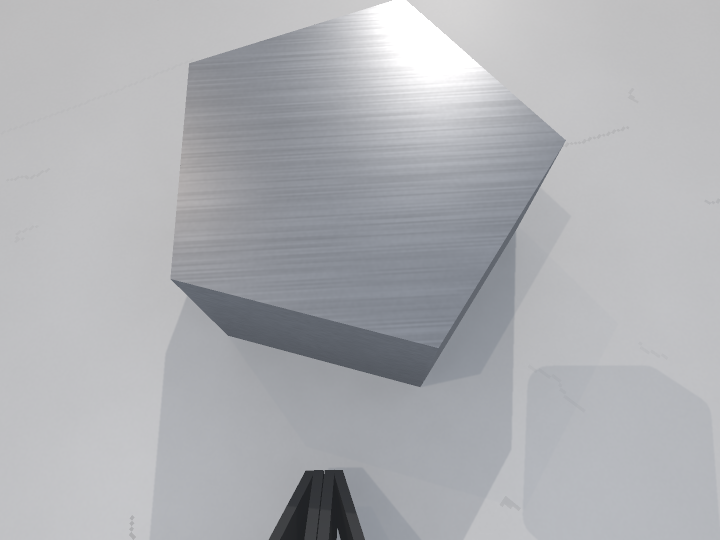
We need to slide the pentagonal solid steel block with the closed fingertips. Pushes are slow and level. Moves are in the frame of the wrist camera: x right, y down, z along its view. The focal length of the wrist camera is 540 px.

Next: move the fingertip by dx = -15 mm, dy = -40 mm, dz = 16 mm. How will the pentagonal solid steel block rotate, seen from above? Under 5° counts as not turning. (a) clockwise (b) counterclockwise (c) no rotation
a

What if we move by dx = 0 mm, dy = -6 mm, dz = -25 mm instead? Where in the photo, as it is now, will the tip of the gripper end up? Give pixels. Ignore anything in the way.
(315, 523)

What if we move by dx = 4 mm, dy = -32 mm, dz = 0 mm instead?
(347, 334)
